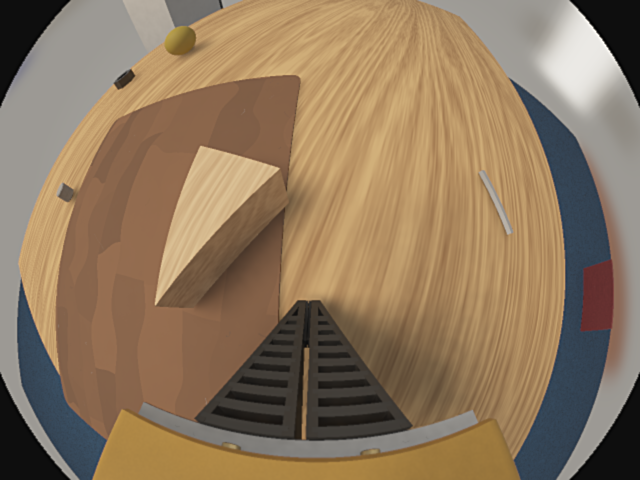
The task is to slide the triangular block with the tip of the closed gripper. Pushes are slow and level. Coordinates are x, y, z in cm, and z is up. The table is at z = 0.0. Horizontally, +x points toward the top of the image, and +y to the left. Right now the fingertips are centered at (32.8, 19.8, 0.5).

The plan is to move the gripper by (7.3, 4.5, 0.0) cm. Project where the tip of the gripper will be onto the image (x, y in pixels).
(240, 181)

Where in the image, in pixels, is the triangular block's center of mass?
(219, 215)

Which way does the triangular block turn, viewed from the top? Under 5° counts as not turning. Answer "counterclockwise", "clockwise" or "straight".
counterclockwise

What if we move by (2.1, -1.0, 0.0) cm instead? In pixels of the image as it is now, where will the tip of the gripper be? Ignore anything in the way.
(327, 264)
